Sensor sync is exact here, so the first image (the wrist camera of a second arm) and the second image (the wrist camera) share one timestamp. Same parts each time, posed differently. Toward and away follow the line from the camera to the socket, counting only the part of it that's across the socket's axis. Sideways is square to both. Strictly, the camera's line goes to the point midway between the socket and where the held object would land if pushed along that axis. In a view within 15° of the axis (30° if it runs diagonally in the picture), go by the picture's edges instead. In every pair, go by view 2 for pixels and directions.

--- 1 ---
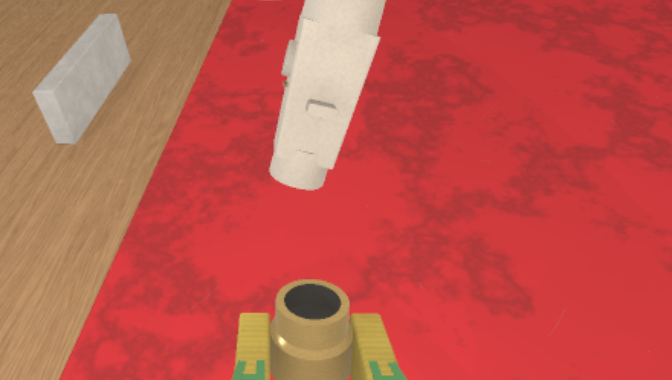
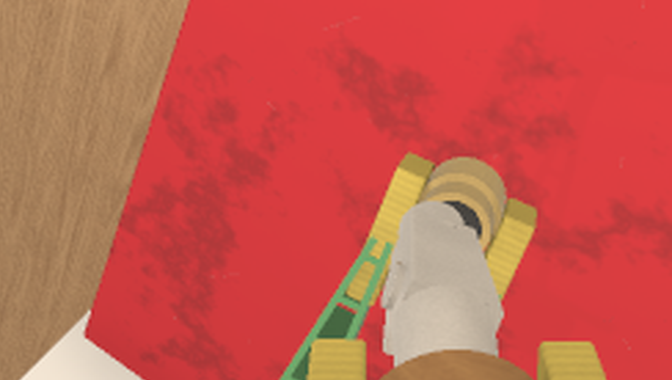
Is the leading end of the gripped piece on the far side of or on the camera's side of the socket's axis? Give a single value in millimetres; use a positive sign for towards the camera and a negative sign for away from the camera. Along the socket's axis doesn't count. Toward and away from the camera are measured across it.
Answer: +12.0
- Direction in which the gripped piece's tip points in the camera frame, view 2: [0.00, -0.30, 0.95]

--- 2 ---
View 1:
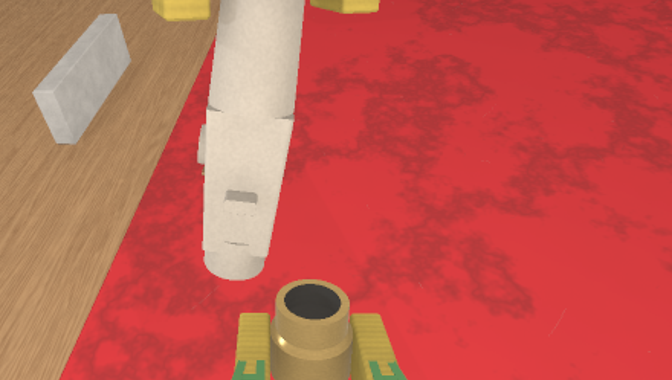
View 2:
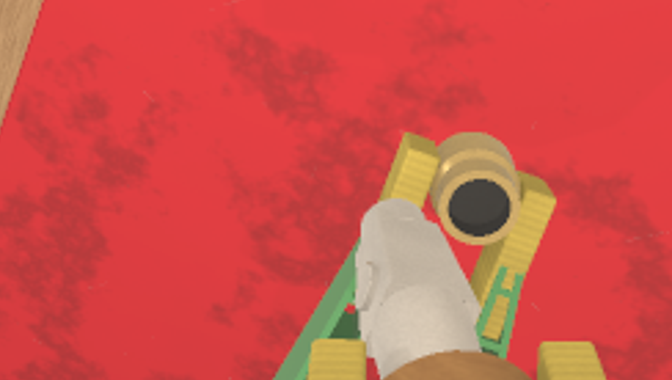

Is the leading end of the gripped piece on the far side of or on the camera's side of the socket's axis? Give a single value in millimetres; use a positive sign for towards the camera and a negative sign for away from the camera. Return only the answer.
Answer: +5.1

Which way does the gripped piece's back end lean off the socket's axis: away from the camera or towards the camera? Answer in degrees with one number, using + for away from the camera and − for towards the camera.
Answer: +2
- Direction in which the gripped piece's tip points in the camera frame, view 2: [-0.12, -0.31, 0.94]

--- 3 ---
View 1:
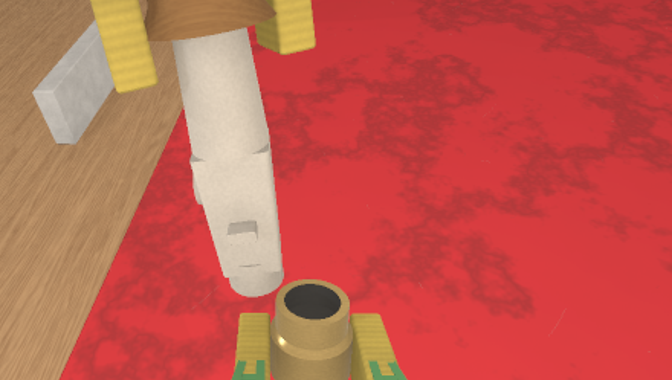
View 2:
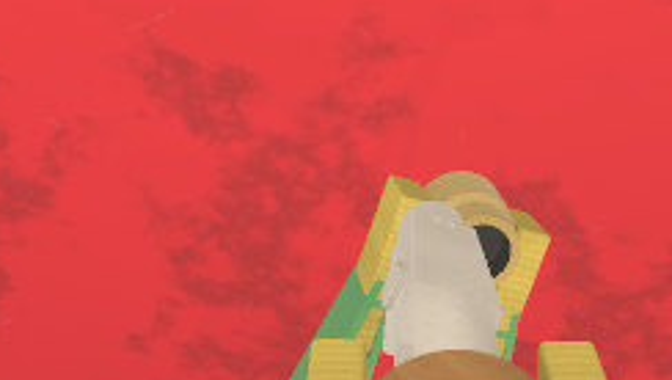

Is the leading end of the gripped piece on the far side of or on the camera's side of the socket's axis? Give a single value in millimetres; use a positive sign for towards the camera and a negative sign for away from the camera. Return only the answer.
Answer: +13.3

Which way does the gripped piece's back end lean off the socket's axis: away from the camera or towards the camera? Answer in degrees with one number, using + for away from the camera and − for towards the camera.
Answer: -4
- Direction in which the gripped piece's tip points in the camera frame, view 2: [0.00, -0.30, 0.95]

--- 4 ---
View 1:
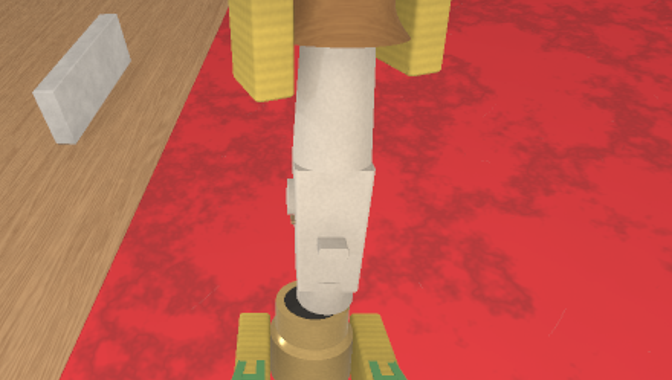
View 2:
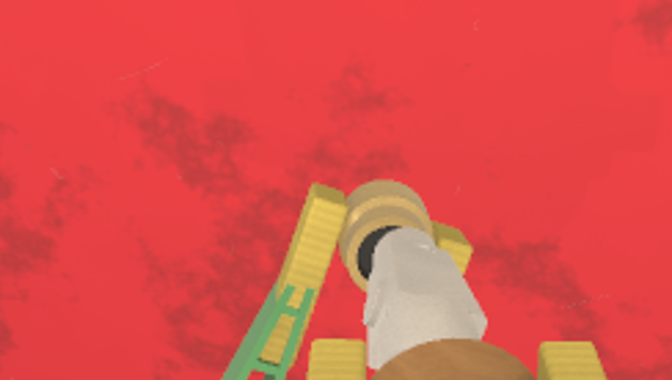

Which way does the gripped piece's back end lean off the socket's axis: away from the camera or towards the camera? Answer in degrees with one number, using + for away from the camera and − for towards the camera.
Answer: 0
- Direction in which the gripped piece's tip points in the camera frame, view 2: [-0.08, -0.19, 0.98]

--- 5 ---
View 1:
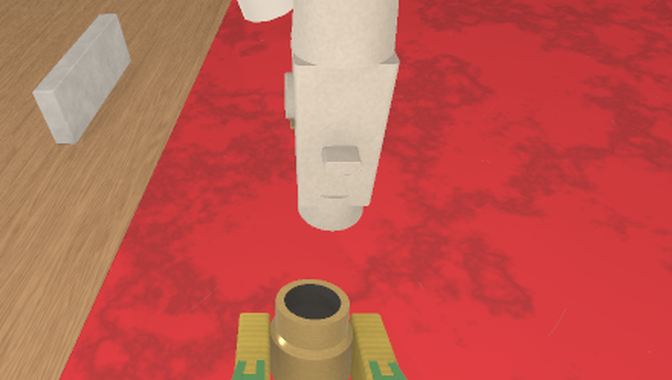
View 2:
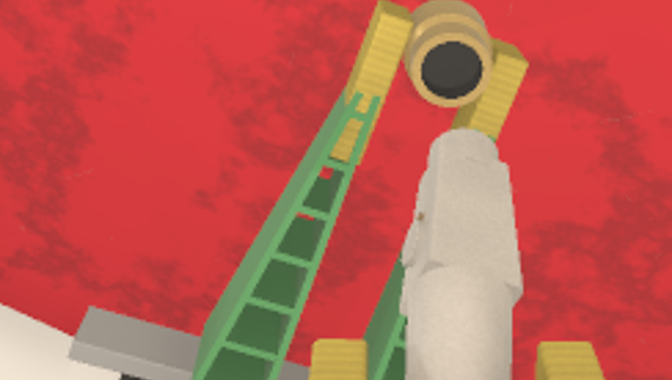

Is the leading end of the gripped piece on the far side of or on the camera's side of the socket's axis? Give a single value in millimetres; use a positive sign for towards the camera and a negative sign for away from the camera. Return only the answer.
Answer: -6.6

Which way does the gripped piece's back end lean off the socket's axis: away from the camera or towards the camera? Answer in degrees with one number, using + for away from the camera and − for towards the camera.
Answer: +12
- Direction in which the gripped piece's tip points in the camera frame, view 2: [0.09, -0.59, 0.81]
